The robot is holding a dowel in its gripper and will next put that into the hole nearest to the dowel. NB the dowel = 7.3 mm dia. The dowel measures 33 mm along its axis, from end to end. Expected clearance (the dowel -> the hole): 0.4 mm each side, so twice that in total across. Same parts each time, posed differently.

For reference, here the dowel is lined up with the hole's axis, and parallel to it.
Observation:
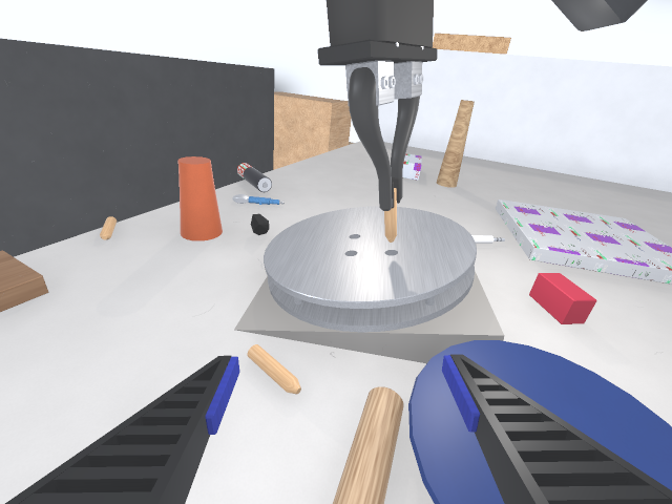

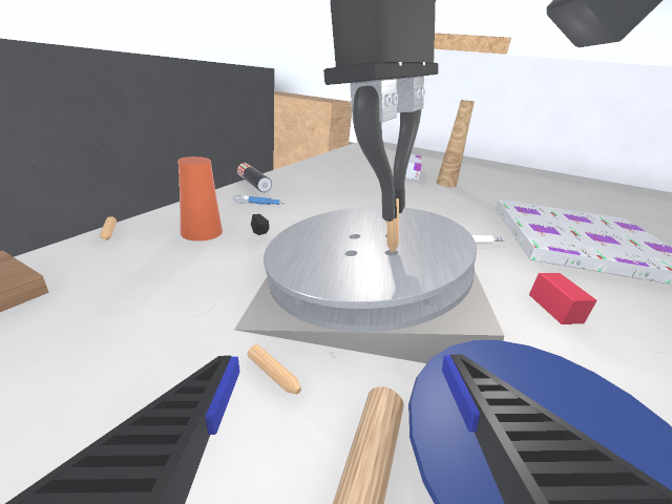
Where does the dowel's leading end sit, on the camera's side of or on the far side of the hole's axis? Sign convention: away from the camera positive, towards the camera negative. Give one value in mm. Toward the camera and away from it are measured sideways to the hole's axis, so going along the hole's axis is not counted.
1.1

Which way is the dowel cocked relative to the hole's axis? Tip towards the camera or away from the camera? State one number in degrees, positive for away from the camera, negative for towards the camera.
-3

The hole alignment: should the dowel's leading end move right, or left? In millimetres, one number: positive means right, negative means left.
-0.9

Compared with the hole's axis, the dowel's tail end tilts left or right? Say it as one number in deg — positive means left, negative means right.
-1

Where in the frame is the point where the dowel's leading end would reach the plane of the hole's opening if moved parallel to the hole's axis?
[392, 251]

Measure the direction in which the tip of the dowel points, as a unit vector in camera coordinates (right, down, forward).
[0.07, 0.92, 0.39]

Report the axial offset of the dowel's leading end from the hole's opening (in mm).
0.7 mm
